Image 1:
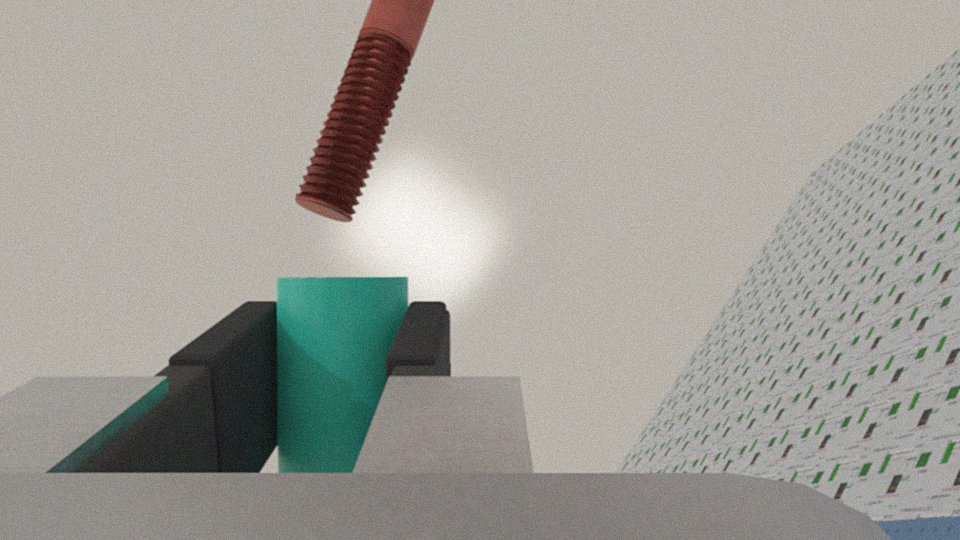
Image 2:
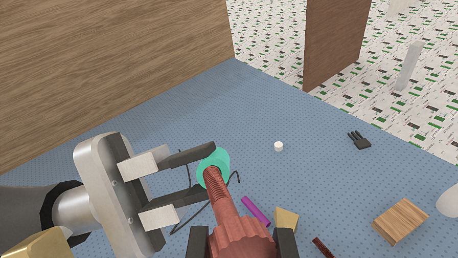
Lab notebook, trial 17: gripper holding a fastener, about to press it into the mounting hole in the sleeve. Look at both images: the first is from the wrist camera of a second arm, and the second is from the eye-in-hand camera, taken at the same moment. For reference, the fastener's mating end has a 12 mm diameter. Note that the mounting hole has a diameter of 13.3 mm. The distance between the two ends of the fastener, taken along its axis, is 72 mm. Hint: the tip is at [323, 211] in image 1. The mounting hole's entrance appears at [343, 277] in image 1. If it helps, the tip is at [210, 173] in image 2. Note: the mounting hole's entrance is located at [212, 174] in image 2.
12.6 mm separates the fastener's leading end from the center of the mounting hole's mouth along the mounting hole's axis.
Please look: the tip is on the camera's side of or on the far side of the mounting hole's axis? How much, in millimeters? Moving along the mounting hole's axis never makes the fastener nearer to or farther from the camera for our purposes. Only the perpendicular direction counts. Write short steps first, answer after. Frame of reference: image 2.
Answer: Image 2: tip at [210, 173], mounting hole at [212, 174]
Image 1: tip at [323, 211], mounting hole at [343, 277]
Let g be the gap along the axis, d the offset away from image 2's camera, and s the offset to the right in image 2
s ≈ -1.4 mm
In image 2 it looks -0.3 mm out along the axis: 0.29 g + 0.96 d + 0.01 s = -0.3
In image 1 it looks 12.6 mm out along the axis: 1.0 g = 12.6
Solving: g = 12.6 mm, d = -4.1 mm
=> camera's side, 4.1 mm
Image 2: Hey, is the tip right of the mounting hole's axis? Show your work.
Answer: Tip at [210, 173], mounting hole at [212, 174]
Gap along the axis ≈ 12.6 mm
Pushed straight in, it lands at [212, 168]
Its miss has a component of 1.9 px left
Scale that way ≈ 1.36 px/mm
Offset = 1.9 / 1.36 = 1.4 mm
=> no
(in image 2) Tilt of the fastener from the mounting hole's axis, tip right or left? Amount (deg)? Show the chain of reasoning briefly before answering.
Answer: Tip at [210, 173]
50 mm back along its center line: [230, 225]
If it were straight, that would be at [201, 203]
The difference has a component of 34.2 px right
At about 2.13 px/mm, that's 34.2 / 2.13 = 16.1 mm
Its back end leans asin(16.1 / 50) = 19° that way, so its tip points left
=> left, 19 degrees
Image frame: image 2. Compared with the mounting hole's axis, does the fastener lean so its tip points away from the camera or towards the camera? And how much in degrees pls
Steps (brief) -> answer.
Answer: Tip at [210, 173]
50 mm back along its center line: [230, 225]
If it were straight, that would be at [201, 203]
The difference has a component of 16.3 px away from the camera
At about 2.06 px/mm, that's 16.3 / 2.06 = 7.9 mm
Its back end leans asin(7.9 / 50) = 9° that way, so its tip points towards the camera
=> towards, 9 degrees
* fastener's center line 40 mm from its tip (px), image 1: [392, 28]
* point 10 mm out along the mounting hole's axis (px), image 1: [343, 224]
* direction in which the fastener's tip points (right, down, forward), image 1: [-0.31, 0.94, -0.16]
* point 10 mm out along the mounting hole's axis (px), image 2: [211, 178]
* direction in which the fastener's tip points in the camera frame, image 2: [-0.26, -0.32, 0.91]
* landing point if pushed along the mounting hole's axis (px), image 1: [323, 277]
